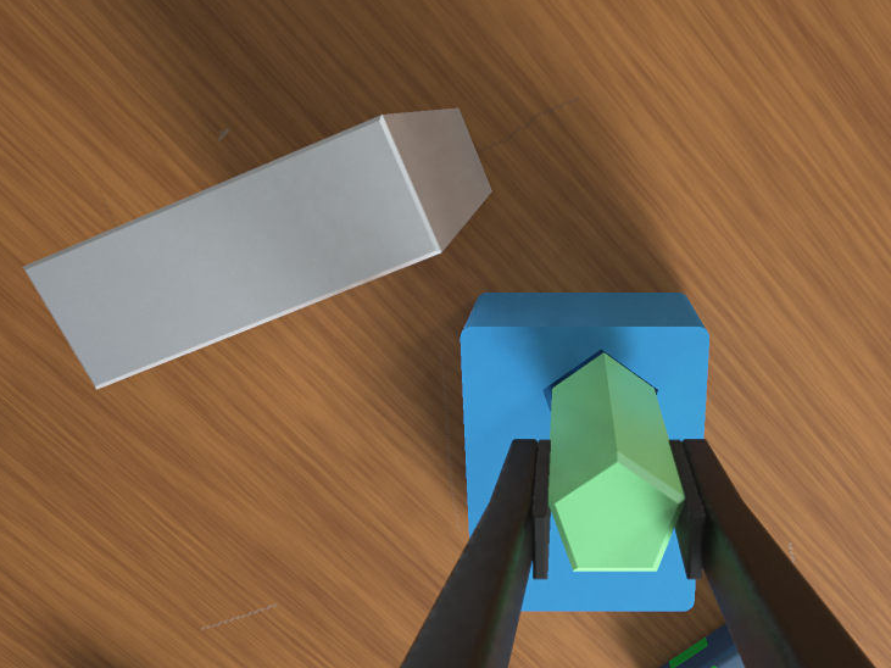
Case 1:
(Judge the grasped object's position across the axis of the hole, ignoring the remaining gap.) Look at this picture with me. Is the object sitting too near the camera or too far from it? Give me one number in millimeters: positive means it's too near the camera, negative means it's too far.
+3 mm
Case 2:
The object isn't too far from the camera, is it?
No, it isn't.
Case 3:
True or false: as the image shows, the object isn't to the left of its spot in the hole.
True
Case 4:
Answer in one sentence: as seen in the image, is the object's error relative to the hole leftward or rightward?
Its error is rightward.
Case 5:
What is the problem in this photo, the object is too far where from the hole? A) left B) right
B
